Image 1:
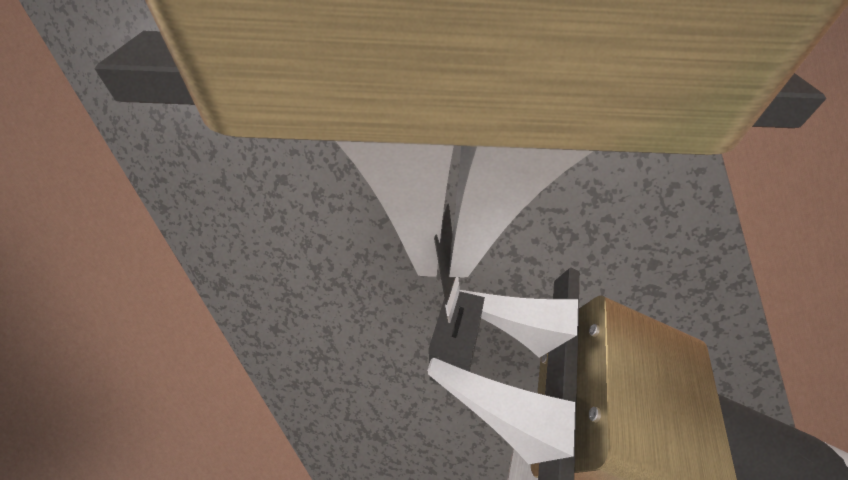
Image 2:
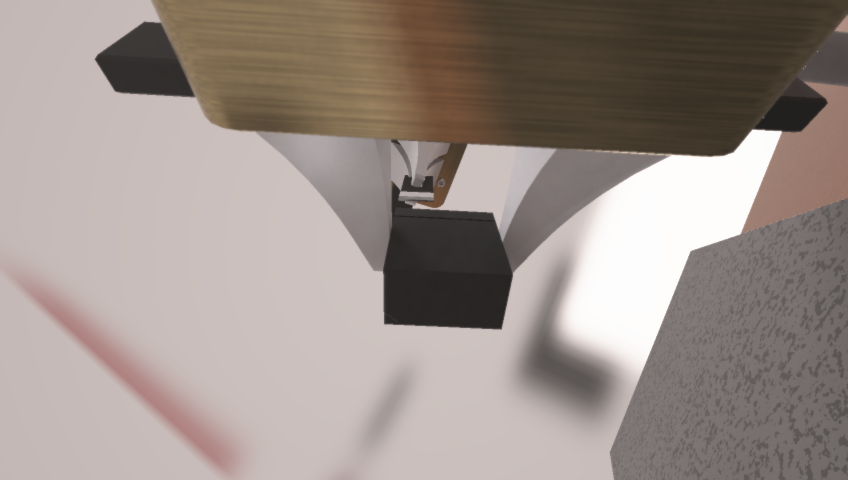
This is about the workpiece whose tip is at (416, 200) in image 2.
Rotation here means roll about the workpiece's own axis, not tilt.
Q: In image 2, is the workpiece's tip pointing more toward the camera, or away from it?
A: toward
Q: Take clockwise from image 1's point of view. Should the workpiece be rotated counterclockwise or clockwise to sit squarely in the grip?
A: counterclockwise
